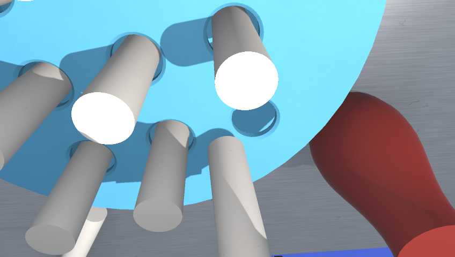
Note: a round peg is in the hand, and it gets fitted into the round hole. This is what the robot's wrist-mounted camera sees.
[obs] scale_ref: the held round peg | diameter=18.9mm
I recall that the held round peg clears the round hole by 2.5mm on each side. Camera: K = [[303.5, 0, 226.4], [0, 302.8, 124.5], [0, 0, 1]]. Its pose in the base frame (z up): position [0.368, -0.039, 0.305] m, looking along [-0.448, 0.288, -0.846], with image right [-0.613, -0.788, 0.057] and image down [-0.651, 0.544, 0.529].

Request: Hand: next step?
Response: Swing the round peg's tail end 3° to the left and 6° nearer to the camera, pivoting on its leading end. Shift the round peg 17 mm to the right and 10 mm nearer to the camera. Then slide it straight in.
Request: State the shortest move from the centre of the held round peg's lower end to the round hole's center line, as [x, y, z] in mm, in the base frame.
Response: [0.4, -20.0, 0.0]
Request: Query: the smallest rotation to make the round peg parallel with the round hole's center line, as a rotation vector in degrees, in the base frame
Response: [0, 7, 0]
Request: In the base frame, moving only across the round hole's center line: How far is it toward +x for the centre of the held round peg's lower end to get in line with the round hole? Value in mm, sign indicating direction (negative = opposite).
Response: 0
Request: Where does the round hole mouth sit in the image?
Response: (254, 119)
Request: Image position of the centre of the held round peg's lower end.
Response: (225, 150)
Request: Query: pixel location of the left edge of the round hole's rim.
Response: (232, 123)
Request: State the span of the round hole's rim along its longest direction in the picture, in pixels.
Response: 46 px
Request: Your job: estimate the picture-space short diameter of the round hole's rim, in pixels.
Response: 38 px
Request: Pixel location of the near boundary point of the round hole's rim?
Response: (251, 99)
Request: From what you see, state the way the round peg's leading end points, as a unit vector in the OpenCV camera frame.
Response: [-0.12, -0.60, 0.79]
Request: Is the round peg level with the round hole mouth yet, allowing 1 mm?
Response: no
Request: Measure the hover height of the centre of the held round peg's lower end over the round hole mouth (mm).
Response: 9 mm
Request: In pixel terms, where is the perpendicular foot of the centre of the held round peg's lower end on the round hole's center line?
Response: (256, 128)
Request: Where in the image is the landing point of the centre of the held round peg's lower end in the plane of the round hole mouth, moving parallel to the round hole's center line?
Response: (224, 140)
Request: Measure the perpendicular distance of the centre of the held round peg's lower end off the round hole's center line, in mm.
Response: 20 mm
